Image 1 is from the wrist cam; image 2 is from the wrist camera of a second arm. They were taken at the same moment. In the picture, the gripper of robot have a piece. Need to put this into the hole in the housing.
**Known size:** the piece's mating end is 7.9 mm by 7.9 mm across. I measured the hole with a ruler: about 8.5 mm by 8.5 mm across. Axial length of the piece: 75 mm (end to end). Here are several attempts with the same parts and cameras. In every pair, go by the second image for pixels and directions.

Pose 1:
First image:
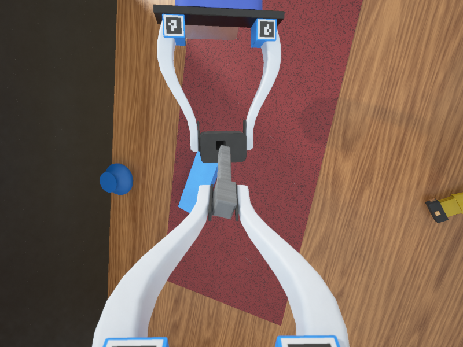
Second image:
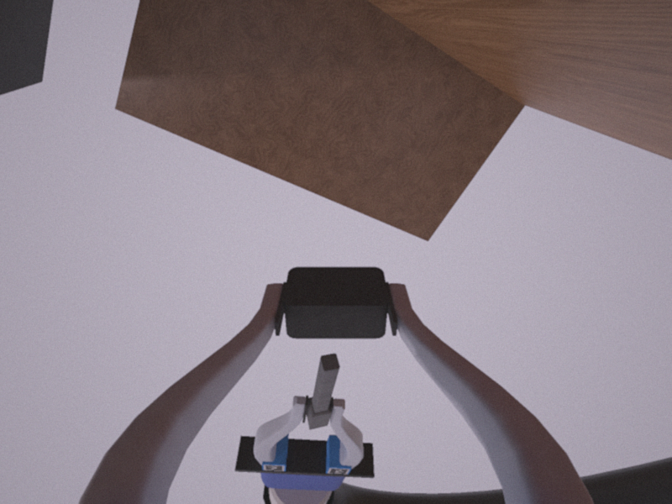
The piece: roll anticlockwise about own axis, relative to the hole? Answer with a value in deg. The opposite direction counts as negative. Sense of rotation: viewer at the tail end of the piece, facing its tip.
-16

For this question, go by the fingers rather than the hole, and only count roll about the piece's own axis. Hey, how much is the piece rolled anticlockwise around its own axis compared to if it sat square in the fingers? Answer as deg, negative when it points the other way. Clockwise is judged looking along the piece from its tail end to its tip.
-16
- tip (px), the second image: [330, 361]
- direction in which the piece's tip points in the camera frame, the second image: [0.12, -0.67, -0.73]

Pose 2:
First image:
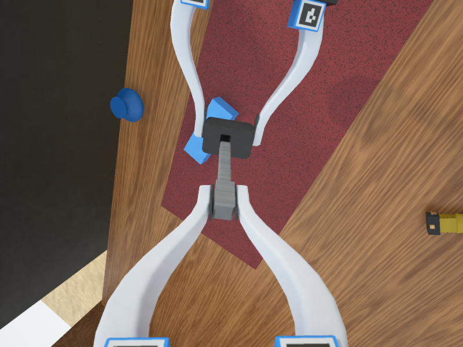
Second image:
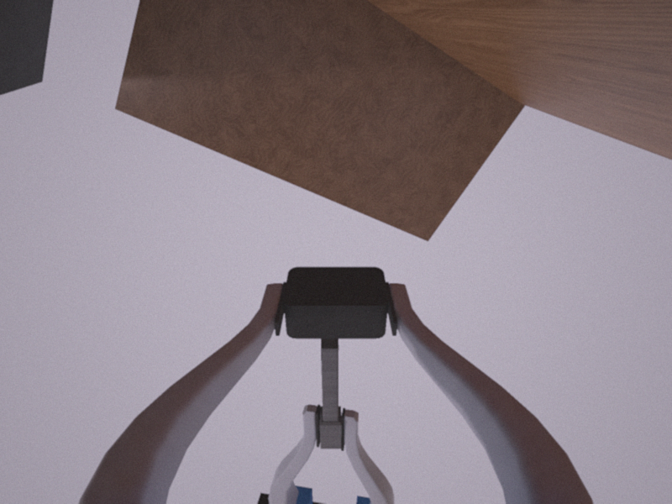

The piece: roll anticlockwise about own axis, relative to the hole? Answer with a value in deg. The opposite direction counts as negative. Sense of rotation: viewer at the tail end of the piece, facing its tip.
0

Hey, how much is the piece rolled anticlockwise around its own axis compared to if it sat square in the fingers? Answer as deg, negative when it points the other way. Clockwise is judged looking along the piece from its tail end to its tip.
-9
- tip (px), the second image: [329, 342]
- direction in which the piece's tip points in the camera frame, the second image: [0.00, -0.84, -0.54]
